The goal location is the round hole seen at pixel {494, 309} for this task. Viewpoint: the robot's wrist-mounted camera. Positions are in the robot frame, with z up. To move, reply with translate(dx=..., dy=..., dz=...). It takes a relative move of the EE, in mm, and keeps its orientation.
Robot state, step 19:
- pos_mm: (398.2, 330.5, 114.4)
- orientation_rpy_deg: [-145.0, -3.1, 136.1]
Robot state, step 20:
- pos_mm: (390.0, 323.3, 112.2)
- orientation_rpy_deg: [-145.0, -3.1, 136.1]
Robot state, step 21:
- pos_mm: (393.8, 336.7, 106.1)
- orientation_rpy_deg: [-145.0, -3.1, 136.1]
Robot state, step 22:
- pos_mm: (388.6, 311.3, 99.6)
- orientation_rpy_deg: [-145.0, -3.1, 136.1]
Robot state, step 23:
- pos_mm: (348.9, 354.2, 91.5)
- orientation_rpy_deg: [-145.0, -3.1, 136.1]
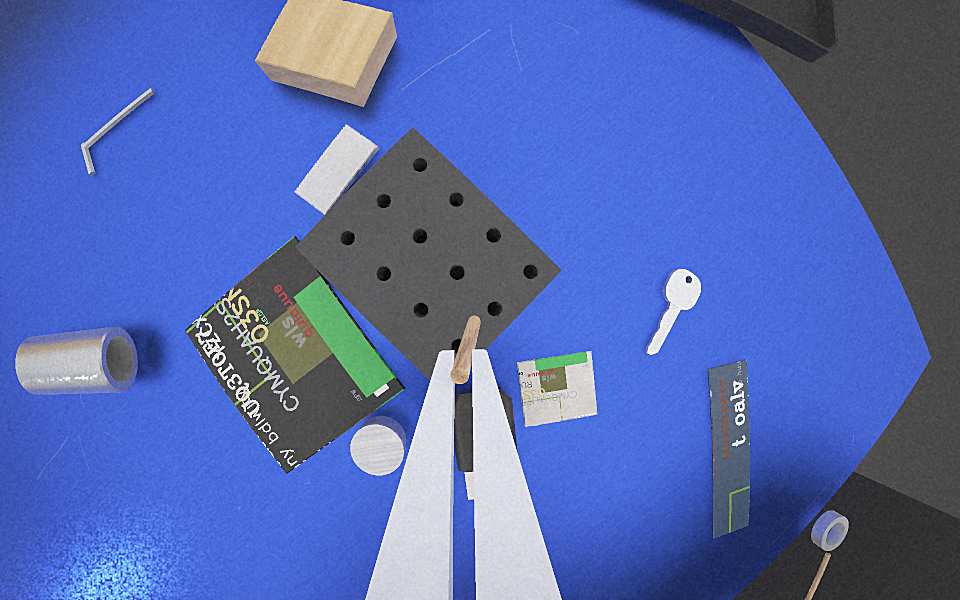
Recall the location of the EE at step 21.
(393.8, 336.7, 106.1)

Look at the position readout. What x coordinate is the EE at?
348.9

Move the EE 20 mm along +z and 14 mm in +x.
translate(dx=14.0, dy=0.0, dz=20.0)

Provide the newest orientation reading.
[-145.0, -3.1, 136.1]
